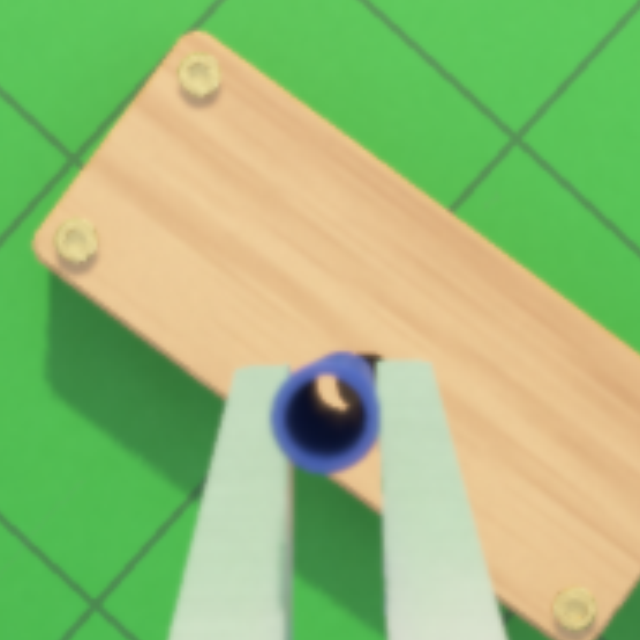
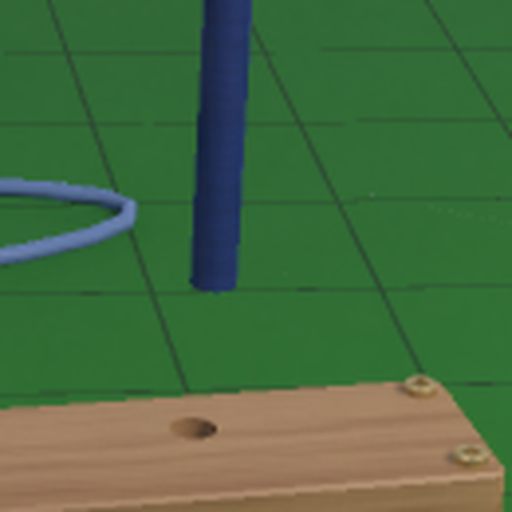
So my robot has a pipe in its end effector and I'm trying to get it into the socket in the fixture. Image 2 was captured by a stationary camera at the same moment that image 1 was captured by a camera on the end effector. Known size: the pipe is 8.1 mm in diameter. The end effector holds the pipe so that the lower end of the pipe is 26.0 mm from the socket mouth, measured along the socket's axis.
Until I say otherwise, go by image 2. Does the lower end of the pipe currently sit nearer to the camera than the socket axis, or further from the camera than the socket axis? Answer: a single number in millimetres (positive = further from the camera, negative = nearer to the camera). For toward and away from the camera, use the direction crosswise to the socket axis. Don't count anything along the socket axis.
2.8
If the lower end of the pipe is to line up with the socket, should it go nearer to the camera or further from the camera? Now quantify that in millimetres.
Nearer, 2.8 mm
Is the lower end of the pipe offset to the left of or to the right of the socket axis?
Right
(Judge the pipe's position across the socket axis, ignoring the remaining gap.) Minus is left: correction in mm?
-2.4 mm
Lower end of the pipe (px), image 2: (213, 283)
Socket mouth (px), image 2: (192, 428)
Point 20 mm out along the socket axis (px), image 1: (370, 384)
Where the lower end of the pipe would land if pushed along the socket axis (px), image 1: (339, 381)
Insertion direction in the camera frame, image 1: [-0.06, 0.00, 1.00]
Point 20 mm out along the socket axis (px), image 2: (197, 322)
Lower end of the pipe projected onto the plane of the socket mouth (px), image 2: (206, 422)
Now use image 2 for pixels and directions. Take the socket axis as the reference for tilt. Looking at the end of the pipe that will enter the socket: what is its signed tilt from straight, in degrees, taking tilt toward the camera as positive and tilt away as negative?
2°
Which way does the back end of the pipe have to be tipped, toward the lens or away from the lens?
Toward the lens
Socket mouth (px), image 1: (366, 382)
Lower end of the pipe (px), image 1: (342, 383)
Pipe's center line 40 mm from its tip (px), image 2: (225, 54)
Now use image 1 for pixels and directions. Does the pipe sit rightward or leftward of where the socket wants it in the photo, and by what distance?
Leftward, 3.7 mm
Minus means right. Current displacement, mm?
3.7 mm
